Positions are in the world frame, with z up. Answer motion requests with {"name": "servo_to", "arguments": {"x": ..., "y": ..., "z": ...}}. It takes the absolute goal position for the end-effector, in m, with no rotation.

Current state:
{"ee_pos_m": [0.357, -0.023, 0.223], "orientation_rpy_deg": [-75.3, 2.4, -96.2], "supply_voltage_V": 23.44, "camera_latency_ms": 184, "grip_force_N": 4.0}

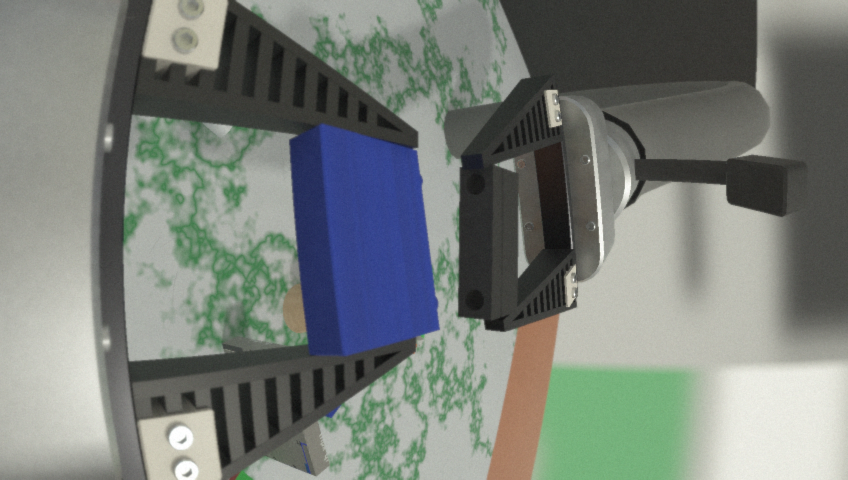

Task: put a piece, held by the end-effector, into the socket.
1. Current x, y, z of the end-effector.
[0.357, -0.023, 0.223]
